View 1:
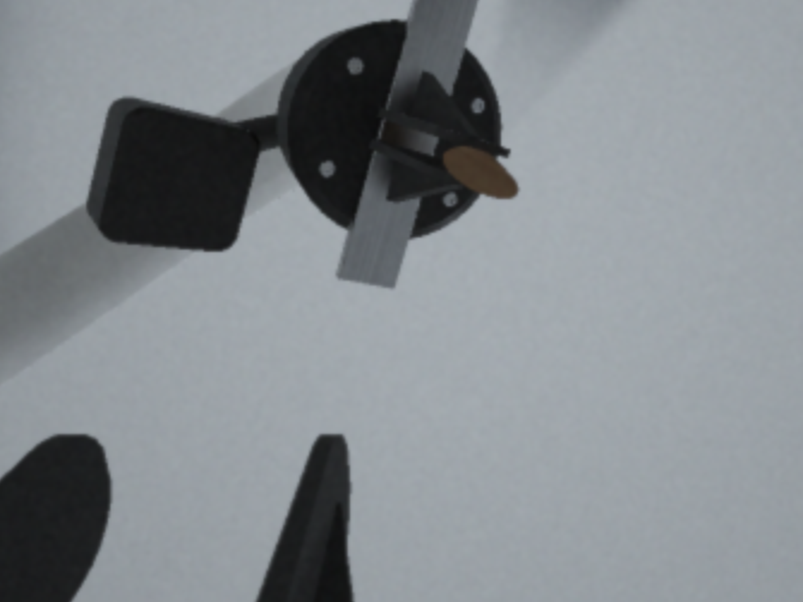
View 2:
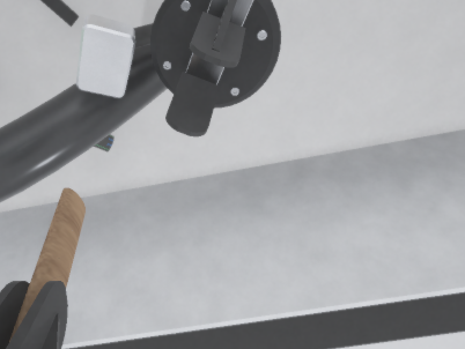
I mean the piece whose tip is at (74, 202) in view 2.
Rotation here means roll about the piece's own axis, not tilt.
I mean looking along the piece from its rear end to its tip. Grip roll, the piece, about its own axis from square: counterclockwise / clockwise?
Counterclockwise

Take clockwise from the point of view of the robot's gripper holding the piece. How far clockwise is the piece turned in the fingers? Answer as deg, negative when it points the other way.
-12
